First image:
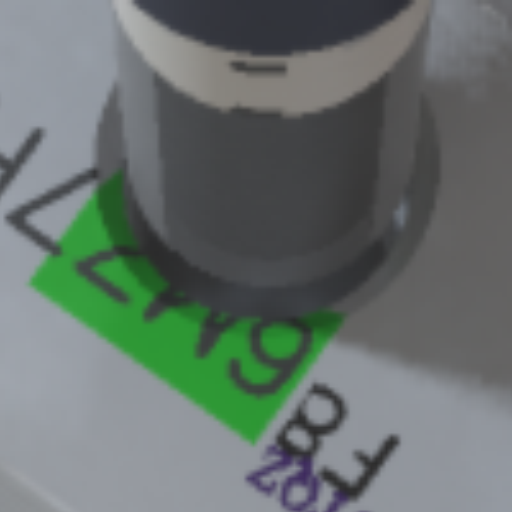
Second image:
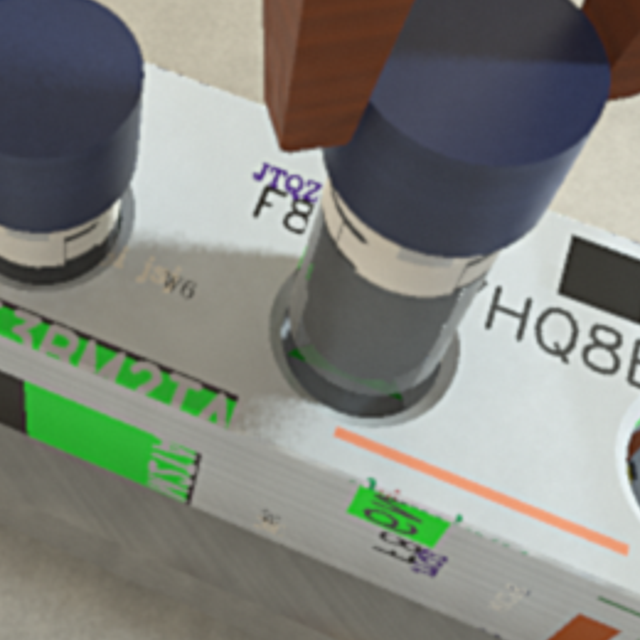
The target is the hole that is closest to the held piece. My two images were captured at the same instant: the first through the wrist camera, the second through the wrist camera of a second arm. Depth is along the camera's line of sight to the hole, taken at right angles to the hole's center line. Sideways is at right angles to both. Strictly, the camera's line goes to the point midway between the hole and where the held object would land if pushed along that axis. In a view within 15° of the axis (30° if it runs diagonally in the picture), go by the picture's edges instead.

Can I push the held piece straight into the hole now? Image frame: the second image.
Yes. It's lined up and straight, so push it straight in.
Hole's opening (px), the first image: (266, 164)
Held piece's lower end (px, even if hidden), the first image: (269, 150)
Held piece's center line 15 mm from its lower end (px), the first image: (271, 35)
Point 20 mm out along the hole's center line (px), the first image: (268, 10)
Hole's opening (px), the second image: (364, 334)
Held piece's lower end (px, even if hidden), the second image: (366, 322)
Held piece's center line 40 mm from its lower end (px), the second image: (450, 122)
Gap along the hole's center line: 2.6 mm
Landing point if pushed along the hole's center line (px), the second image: (362, 333)
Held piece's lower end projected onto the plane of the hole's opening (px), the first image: (269, 169)
